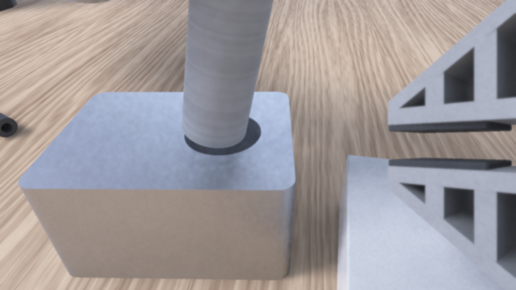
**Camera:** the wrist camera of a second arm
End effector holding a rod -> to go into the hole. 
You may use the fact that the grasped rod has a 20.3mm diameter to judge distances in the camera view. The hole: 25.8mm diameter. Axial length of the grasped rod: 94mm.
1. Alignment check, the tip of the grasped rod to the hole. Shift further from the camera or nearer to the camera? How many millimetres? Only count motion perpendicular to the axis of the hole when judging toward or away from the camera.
further, 4 mm
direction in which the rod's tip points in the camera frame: [-0.19, 0.75, 0.63]
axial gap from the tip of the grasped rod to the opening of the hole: 5 mm
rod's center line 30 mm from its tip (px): [226, 36]
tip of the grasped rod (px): [214, 126]
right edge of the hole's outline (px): [260, 128]
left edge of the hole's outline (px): [184, 136]
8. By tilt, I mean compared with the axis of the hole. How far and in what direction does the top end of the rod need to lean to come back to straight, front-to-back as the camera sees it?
6.2° away from the camera
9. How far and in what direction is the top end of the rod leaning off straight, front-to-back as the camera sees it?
6.2° toward the camera
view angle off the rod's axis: 52.3 deg
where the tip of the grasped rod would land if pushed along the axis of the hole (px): [215, 140]
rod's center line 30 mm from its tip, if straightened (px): [203, 31]
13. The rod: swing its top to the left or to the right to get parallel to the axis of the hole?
left
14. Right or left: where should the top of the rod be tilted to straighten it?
left
